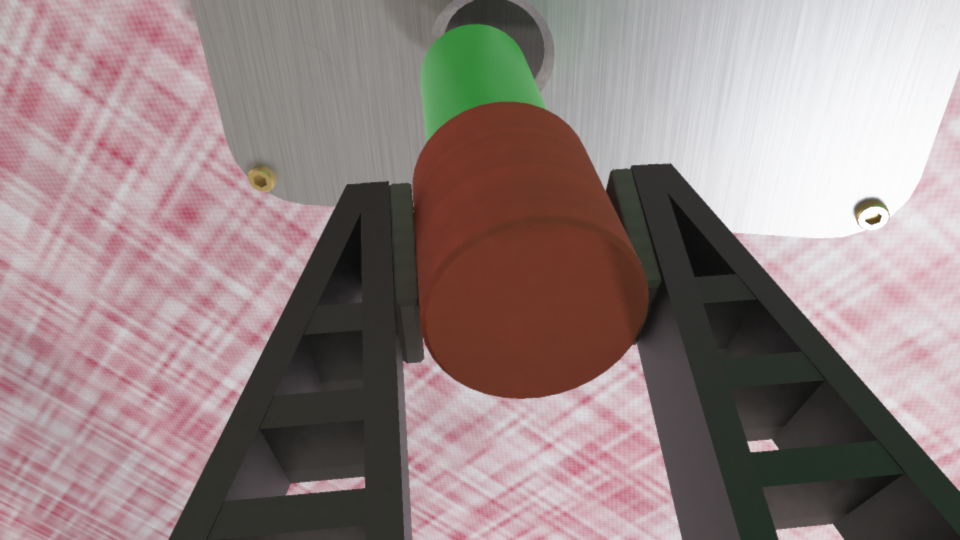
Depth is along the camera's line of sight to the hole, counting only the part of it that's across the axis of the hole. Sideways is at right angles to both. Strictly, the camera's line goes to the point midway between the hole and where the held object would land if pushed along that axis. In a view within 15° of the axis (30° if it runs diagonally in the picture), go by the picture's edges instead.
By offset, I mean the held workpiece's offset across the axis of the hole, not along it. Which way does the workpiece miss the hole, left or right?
left
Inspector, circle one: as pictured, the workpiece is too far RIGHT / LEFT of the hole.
Left
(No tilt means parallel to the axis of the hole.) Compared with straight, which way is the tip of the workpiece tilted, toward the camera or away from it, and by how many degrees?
Away from the camera, 8°
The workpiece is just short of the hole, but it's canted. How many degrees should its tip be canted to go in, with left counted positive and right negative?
-13°
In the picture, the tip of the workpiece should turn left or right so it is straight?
right
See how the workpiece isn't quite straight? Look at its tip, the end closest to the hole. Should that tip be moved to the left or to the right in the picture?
Right
